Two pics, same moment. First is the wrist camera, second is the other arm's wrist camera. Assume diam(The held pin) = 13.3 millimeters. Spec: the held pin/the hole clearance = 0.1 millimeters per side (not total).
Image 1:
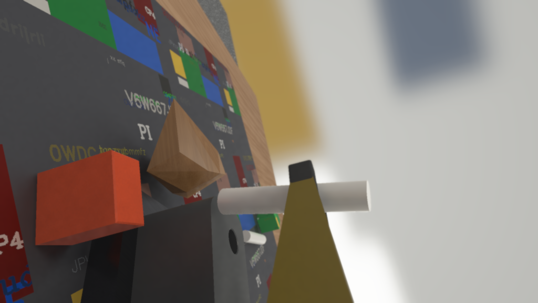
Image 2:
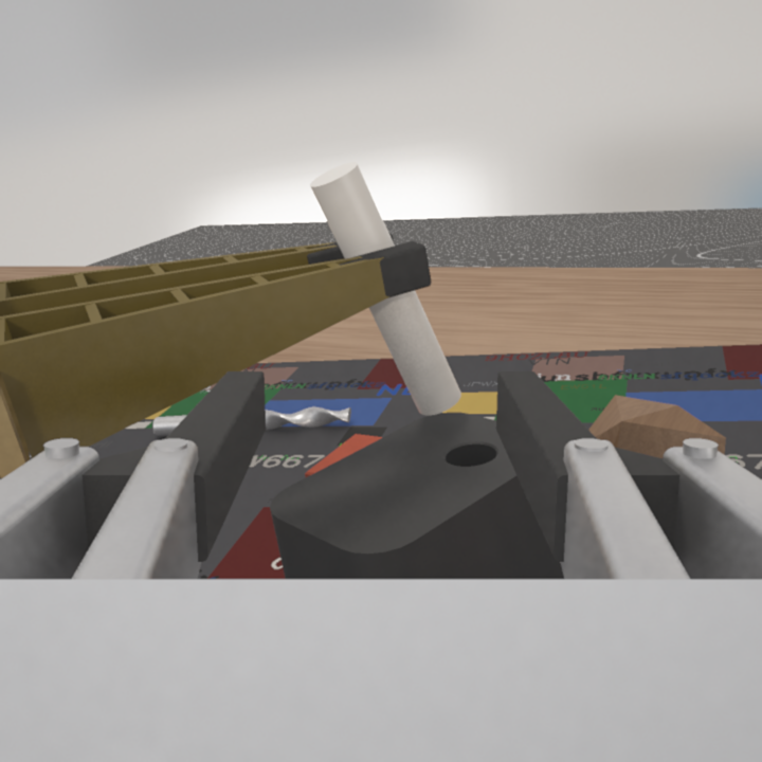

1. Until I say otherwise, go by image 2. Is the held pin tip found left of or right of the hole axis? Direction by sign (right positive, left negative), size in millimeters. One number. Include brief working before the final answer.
Leading end at (439, 401), hole at (470, 453)
Gap along the axis ≈ 5.2 mm
Pushed straight in, it lands at (441, 417)
Its miss has a component of 24.4 px left
Scale that way ≈ 3.64 px/mm
Offset = 24.4 / 3.64 = 6.7 mm
Answer: -6.7
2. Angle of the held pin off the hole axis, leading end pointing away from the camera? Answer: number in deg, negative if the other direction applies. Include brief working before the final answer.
If it were straight, the held pin would be seen about 68° from end-on
It's seen about 62° from end-on
Its back end leans 68 - 62 = 6° closer to the camera, so its leading end points farther from the camera
Answer: +6
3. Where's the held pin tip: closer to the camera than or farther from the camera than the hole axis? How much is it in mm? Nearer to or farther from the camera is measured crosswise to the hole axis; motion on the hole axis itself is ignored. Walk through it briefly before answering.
Image 2: leading end at (439, 401), hole at (470, 453)
Image 1: leading end at (224, 201), hole at (233, 241)
Let g be the gap along the axis, d the offset away from image 2's camera, and s the offset to the right in image 2
s ≈ -6.7 mm
In image 2 it looks 15.9 mm out along the axis: 0.9 g + 0.44 d + 0.01 s = 15.9
In image 1 it looks -20.5 mm across the axis (down is positive): -0.91 d - 0.42 s = -20.5
Solving: g = 5.2 mm, d = 25.6 mm
Answer: farther, 25.6 mm
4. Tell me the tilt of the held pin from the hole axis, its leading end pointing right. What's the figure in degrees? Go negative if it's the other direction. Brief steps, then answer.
Leading end at (439, 401)
50 mm back along its center line: (368, 249)
If it were straight, that would be at (417, 230)
The difference has a component of 49.8 px left
At about 3.77 px/mm, that's 49.8 / 3.77 = 13.2 mm
Its back end leans asin(13.2 / 50) = 15° that way, so its leading end points right
Answer: +15
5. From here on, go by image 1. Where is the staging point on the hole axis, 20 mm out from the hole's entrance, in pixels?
(267, 232)
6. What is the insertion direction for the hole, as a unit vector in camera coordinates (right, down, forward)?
[-0.95, 0.28, 0.16]
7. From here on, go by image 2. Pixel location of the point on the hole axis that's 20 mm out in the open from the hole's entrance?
(462, 383)
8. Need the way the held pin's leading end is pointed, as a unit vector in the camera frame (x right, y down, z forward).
[0.40, 0.81, 0.43]
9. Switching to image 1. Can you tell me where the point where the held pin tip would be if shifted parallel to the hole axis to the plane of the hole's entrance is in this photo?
(215, 203)
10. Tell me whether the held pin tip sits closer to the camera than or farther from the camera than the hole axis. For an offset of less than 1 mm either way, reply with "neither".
closer
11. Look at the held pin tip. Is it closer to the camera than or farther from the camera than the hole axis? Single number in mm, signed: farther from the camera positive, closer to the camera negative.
-15.7
